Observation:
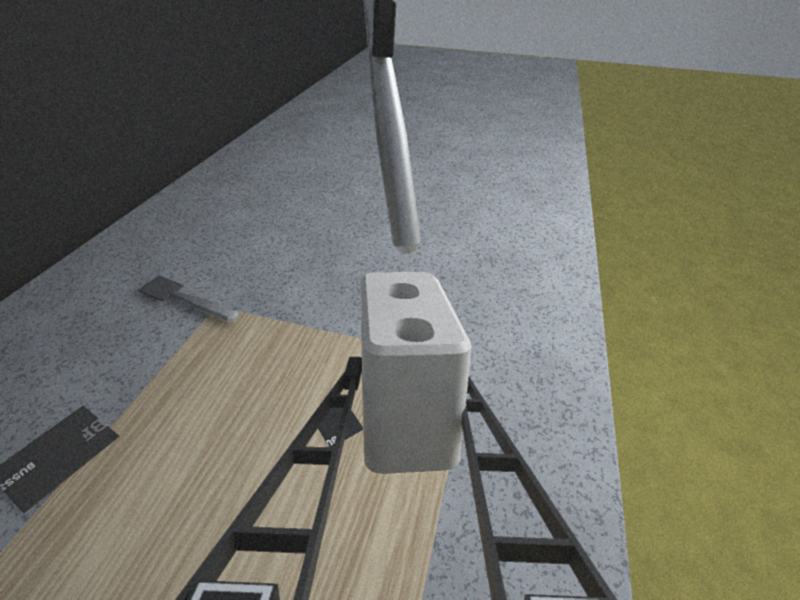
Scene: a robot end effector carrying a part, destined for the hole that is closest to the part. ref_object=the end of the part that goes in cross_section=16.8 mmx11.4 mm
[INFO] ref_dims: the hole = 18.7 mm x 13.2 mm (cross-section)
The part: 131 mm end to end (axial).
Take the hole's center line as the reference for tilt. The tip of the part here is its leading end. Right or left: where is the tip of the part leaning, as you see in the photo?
right
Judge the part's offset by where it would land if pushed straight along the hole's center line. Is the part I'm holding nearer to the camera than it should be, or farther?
It's farther than it should be.
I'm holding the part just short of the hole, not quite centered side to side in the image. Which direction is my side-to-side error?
Rightward.
